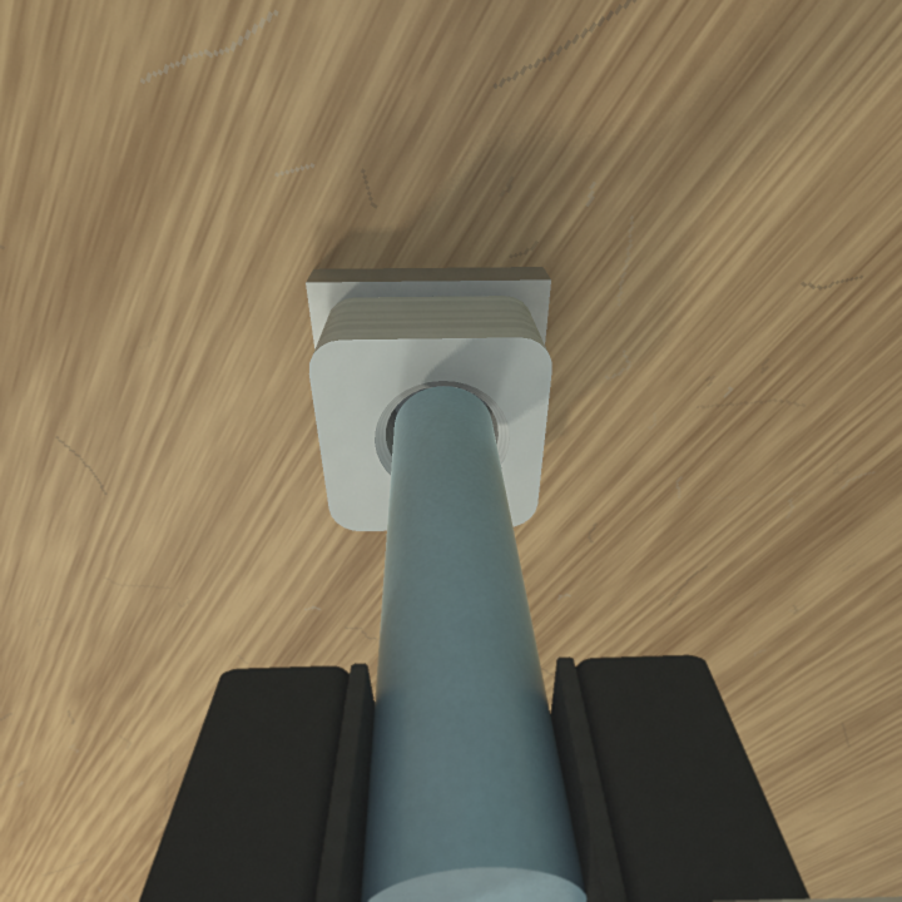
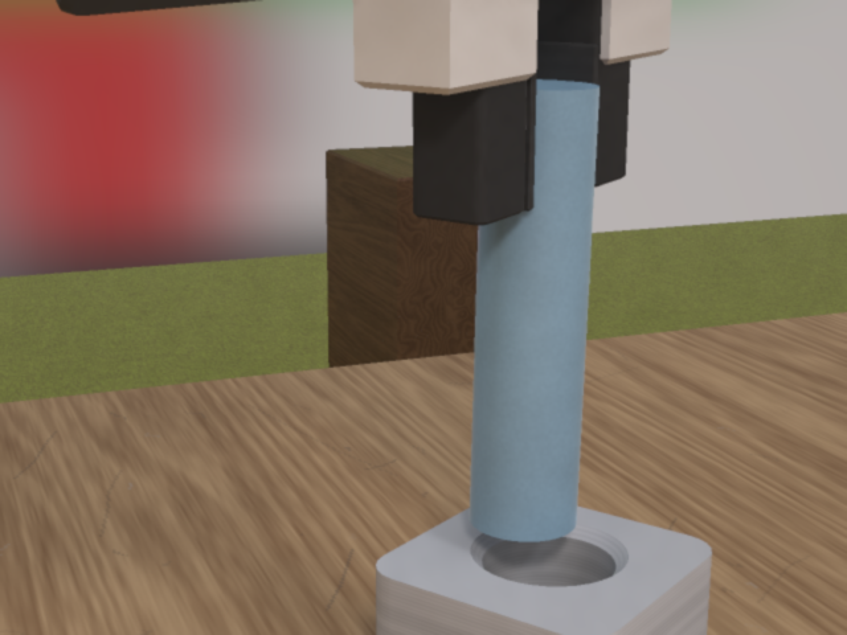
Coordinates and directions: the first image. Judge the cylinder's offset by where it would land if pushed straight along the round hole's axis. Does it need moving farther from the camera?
Yes.
